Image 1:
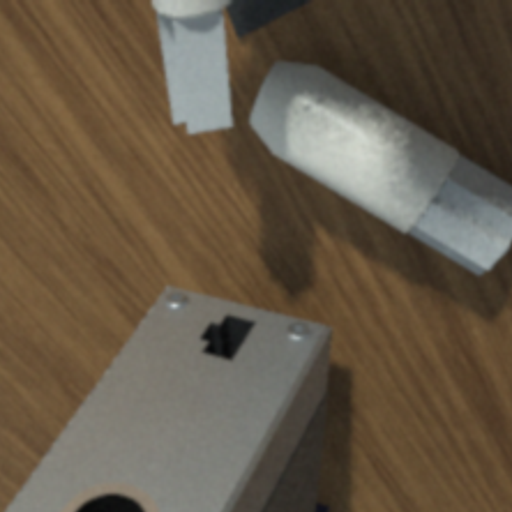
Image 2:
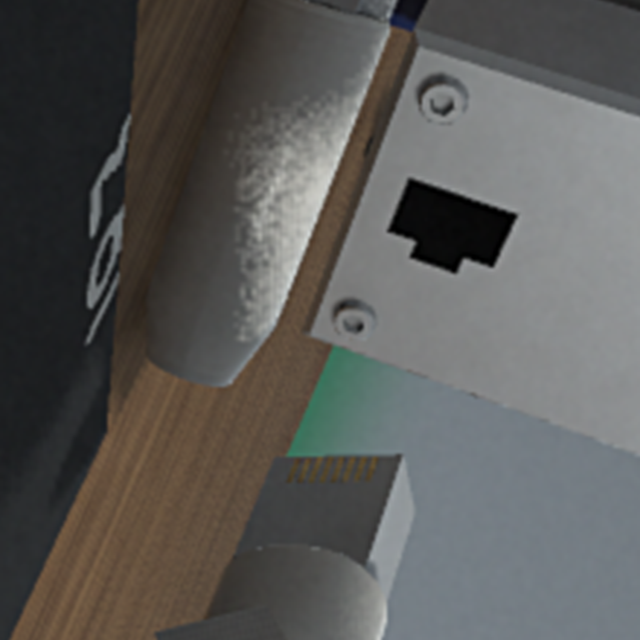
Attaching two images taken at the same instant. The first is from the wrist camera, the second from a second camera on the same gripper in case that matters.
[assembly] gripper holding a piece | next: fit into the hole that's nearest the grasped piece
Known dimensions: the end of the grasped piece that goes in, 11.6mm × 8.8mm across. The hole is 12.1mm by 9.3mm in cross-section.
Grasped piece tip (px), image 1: (208, 110)
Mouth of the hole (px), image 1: (229, 337)
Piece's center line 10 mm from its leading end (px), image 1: (201, 36)
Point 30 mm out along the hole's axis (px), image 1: (220, 204)
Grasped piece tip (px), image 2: (344, 482)
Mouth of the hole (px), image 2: (451, 223)
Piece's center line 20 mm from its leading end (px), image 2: (288, 636)
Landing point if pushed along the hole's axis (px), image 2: (447, 230)
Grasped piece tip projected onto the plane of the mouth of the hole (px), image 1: (225, 335)
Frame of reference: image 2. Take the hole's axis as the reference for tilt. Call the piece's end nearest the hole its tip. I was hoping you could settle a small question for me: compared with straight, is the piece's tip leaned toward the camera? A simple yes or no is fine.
Yes
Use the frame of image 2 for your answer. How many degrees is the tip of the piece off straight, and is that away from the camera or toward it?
2°, toward the camera
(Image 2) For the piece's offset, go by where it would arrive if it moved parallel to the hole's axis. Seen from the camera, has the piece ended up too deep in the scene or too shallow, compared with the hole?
Too deep
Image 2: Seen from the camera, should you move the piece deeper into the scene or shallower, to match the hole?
Shallower
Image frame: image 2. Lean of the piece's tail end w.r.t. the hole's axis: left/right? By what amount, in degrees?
Right, 1 degree
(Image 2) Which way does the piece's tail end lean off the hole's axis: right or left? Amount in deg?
Right, 1 degree
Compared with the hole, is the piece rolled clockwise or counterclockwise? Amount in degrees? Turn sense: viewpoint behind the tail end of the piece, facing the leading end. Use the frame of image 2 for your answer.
Counterclockwise, 28 degrees
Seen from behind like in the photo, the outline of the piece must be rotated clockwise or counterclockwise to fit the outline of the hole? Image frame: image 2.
clockwise
